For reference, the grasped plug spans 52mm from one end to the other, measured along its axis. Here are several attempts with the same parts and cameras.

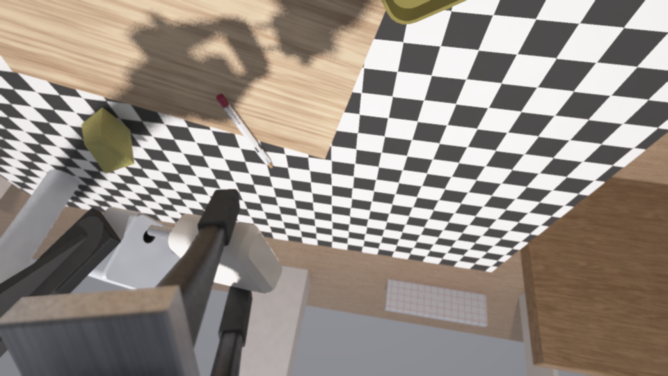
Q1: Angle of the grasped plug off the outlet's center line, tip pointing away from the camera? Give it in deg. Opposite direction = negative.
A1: -4.4
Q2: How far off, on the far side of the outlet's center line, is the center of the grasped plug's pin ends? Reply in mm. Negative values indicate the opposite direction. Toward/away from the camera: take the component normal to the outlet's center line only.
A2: -4.9
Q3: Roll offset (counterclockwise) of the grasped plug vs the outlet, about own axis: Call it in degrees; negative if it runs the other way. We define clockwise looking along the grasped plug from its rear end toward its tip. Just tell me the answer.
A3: -10.7
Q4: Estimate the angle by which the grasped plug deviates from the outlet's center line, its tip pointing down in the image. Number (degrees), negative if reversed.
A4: 1.9
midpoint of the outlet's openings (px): x=164, y=243
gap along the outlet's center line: 3.7 mm

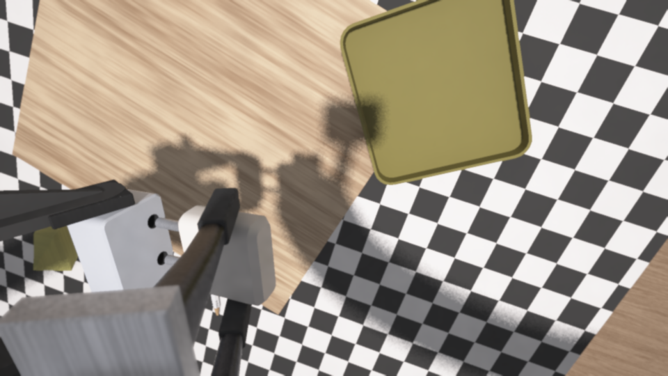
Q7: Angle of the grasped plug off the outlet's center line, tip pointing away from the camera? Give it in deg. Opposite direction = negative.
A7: 0.0
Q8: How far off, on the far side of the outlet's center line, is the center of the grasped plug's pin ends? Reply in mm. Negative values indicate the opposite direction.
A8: 0.0
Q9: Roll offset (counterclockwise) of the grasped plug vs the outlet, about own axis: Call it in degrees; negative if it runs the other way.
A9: 0.0
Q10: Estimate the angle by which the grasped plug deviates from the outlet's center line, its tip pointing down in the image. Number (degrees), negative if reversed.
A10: 0.0
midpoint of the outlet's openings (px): x=158, y=240
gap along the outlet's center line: 2.6 mm
